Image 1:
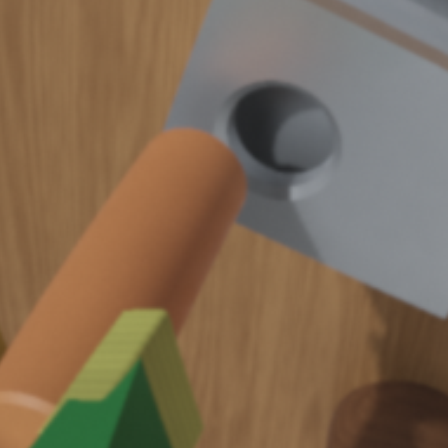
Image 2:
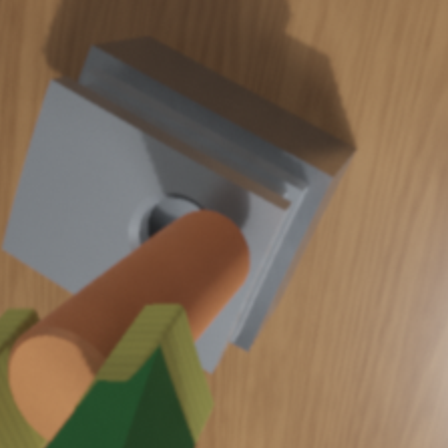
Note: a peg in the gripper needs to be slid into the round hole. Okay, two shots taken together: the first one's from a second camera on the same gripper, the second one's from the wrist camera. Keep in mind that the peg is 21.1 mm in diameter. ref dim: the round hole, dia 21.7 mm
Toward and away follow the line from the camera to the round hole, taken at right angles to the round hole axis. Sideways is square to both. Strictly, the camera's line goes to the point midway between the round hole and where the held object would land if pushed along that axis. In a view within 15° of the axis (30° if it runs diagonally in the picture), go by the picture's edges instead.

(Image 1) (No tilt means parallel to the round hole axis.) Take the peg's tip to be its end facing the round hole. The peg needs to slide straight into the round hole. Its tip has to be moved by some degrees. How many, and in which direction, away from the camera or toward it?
2 degrees, away from the camera.
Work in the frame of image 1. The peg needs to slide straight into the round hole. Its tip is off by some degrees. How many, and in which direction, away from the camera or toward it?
2 degrees, toward the camera.
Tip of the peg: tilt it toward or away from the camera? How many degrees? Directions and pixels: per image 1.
Away, 2°
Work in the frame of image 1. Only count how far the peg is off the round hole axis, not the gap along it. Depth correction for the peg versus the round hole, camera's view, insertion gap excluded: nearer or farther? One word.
nearer
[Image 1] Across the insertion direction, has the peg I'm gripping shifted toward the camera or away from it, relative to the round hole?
It has shifted away from the camera.
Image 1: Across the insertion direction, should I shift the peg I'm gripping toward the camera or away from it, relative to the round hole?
I should shift it toward the camera.
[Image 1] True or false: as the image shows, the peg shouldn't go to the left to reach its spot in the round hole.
True
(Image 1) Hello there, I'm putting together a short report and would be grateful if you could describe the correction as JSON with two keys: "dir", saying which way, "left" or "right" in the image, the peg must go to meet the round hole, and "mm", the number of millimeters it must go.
{"dir": "right", "mm": 10}
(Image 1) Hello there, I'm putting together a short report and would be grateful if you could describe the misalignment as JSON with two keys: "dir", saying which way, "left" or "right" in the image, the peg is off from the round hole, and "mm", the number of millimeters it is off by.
{"dir": "left", "mm": 10}
